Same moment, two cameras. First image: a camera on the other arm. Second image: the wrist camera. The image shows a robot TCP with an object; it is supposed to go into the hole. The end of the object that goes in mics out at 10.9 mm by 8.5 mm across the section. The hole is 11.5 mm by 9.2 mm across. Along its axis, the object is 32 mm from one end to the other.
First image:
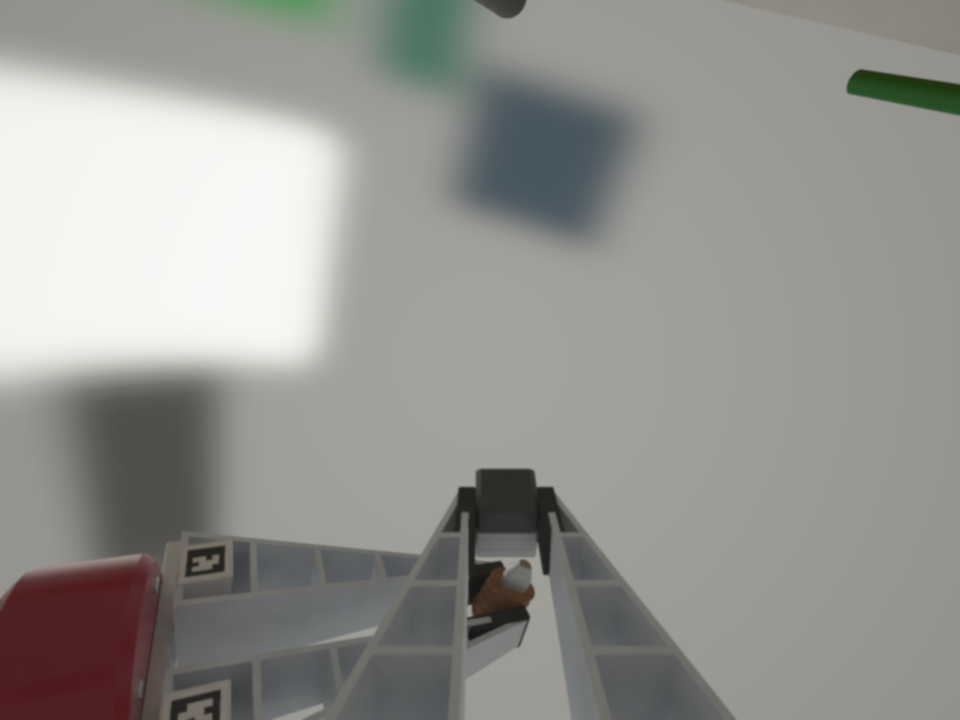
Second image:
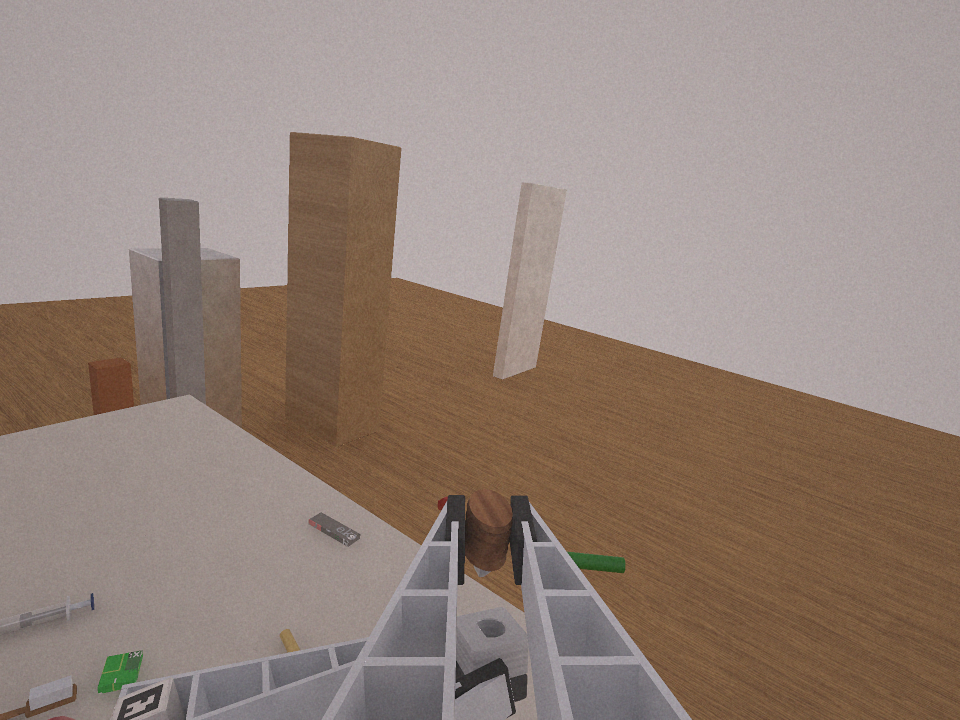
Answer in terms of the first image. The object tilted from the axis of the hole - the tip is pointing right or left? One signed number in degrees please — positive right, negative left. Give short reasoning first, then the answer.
Tip at (525, 564)
20 mm back along its center line: (504, 597)
If it were straight, that would be at (523, 596)
The difference has a component of 19.1 px left
At about 2.45 px/mm, that's 19.1 / 2.45 = 7.8 mm
Its back end leans asin(7.8 / 20) = 23° that way, so its tip points right
Answer: 23

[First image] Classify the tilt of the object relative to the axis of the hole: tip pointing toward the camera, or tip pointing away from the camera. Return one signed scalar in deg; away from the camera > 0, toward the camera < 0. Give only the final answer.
8

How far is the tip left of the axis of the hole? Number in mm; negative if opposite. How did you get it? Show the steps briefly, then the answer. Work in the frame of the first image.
Tip at (525, 564), hole at (504, 533)
Gap along the axis ≈ 17.4 mm
Pushed straight in, it lands at (527, 534)
Its miss has a component of 22.8 px right
Scale that way ≈ 2.67 px/mm
Offset = 22.8 / 2.67 = 8.5 mm
Answer: -8.5

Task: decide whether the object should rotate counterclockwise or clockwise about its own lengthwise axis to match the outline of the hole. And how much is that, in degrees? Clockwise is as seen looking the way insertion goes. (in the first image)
Clockwise, 3 degrees
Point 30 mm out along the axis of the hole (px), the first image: (503, 583)
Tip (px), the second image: (480, 571)
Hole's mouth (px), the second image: (489, 627)
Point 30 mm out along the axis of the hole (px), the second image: (492, 547)
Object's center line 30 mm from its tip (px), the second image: (489, 512)
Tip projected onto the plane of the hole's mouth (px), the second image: (478, 615)
